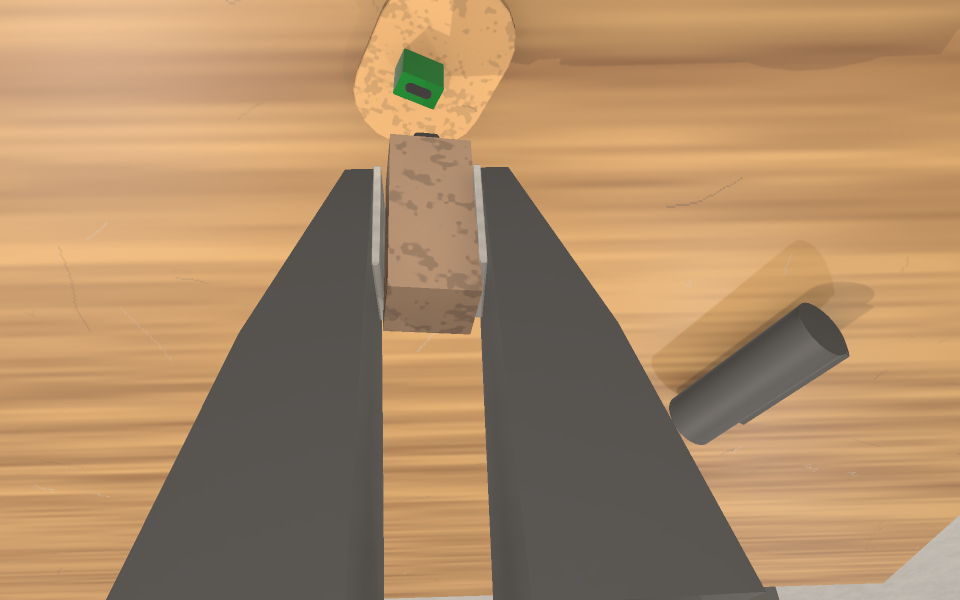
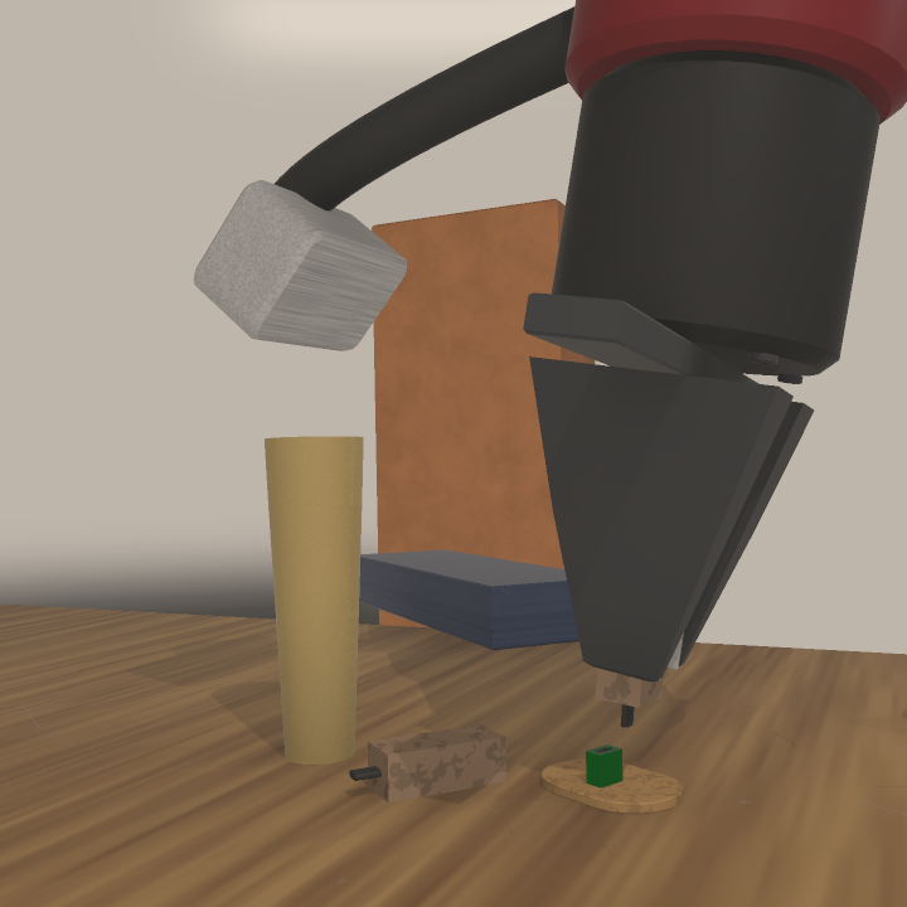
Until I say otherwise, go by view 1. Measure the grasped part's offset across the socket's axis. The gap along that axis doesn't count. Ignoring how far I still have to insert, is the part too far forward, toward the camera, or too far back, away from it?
It's too far back.
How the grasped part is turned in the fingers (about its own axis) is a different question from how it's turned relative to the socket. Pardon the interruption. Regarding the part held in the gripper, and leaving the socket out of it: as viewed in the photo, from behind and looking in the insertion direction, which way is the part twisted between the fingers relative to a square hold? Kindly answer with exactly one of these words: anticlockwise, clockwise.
clockwise
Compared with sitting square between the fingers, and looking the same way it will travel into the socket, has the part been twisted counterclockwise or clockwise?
clockwise
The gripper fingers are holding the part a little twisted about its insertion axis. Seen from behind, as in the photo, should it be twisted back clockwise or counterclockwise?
Counterclockwise
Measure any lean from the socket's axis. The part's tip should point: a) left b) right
b
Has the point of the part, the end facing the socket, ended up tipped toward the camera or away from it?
Toward the camera
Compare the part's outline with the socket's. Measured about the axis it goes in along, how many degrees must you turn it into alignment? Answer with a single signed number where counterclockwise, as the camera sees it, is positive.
-17 degrees
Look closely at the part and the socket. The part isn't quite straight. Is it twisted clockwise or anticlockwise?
anticlockwise
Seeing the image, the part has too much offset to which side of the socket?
The right
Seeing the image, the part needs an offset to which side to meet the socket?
The left
